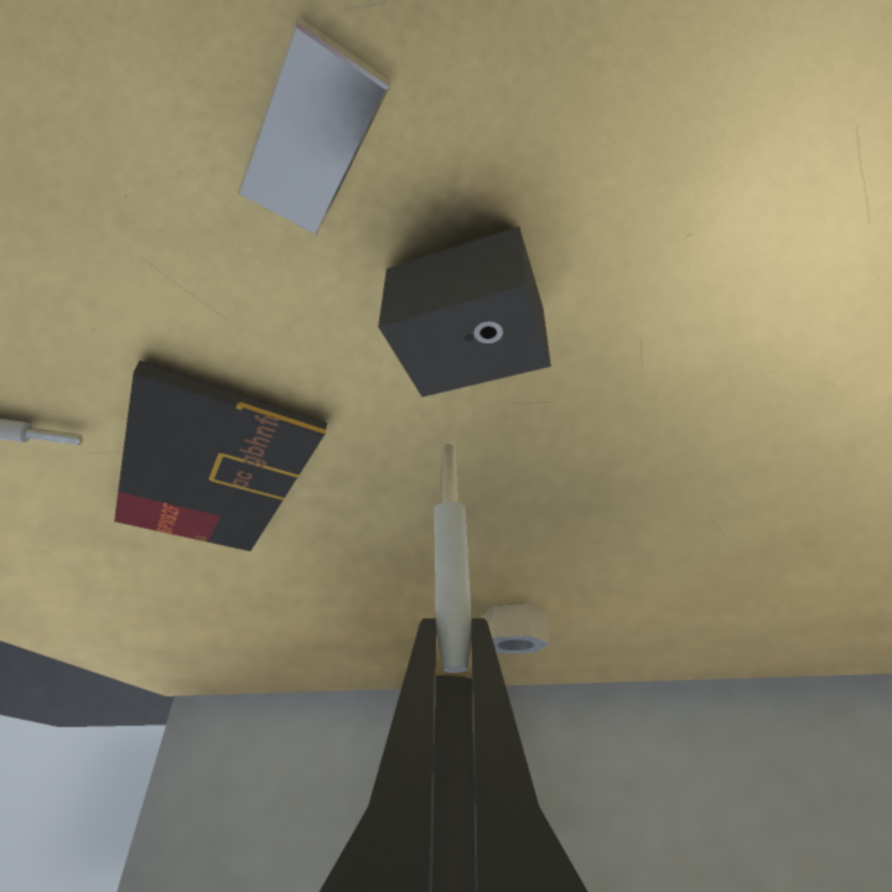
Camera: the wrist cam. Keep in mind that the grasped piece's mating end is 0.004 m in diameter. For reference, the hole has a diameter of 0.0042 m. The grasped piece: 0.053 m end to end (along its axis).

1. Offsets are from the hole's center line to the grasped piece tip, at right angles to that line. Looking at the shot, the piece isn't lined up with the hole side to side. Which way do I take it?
Right
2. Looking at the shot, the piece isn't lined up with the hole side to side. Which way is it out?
Left
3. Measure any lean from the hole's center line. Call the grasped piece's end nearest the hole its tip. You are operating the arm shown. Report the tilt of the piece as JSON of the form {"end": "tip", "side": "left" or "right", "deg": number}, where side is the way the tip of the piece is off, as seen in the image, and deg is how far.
{"end": "tip", "side": "left", "deg": 3}
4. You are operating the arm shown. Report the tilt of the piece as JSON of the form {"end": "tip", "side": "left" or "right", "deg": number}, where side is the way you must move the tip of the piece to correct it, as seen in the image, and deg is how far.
{"end": "tip", "side": "right", "deg": 3}
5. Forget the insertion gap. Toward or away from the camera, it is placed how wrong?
Too far away from the camera
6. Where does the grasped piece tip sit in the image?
(447, 446)
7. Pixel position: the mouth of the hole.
(488, 332)
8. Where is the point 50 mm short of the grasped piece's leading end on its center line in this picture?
(454, 651)
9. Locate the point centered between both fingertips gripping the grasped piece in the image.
(453, 620)
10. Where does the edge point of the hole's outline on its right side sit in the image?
(497, 332)
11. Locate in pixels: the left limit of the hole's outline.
(479, 332)
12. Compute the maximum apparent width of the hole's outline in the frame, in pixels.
18 px
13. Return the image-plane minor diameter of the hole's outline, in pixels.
13 px
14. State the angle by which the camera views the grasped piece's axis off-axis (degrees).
54 deg
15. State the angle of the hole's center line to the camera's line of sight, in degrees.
42 deg
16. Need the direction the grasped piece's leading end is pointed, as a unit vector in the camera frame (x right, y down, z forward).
[-0.04, -0.81, 0.59]
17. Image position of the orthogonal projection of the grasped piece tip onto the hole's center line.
(490, 388)
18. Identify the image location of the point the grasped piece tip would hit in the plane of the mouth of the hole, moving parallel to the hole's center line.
(448, 393)
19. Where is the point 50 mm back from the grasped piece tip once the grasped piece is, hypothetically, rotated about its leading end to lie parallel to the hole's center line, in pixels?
(442, 651)
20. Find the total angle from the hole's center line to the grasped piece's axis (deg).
3 deg
